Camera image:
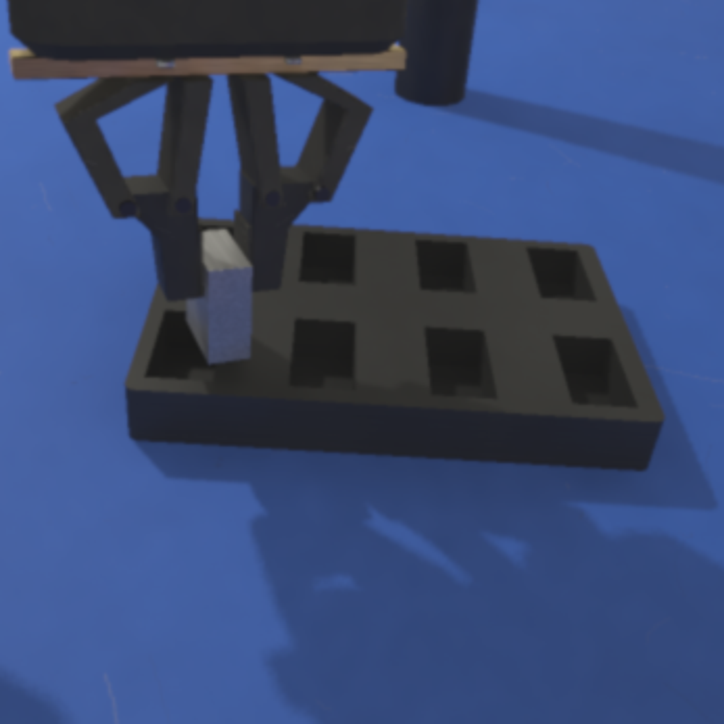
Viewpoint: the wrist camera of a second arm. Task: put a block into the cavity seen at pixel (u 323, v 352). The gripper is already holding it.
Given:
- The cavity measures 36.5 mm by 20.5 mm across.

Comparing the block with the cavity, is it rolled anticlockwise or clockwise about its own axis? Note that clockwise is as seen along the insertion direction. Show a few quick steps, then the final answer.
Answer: Across its bottom, its midline runs from (197,341) to (237,336)
Matched to the cavity, that would run from (196,337) to (238,339)
So it's rolled about 22° anticlockwise
Answer: Anticlockwise
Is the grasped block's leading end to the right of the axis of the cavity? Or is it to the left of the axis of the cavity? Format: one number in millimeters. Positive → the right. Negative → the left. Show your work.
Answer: Bottom at (217,338), cavity at (323,352)
Gap along the axis ≈ 3.5 mm
Pushed straight in, it lands at (217,347)
Its miss has a component of 106.4 px to the left
Scale that way ≈ 3.16 px/mm
Offset = 106.4 / 3.16 = 33.7 mm
Answer: -33.7
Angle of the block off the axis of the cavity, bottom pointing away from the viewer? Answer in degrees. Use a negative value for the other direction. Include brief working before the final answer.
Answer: If it were straight, the block would be seen about 54° from end-on
It's seen about 61° from end-on
Its top leans 61 - 54 = 7° away from the viewer, so its bottom points toward the viewer
Answer: -7
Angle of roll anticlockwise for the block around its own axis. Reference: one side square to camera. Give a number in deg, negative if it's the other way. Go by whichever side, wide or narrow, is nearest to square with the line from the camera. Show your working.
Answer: Across its bottom, its midline runs from (197,341) to (237,336)
Square to the camera, that would run from (196,338) to (238,338)
So it's rolled about 15° anticlockwise
Answer: 15
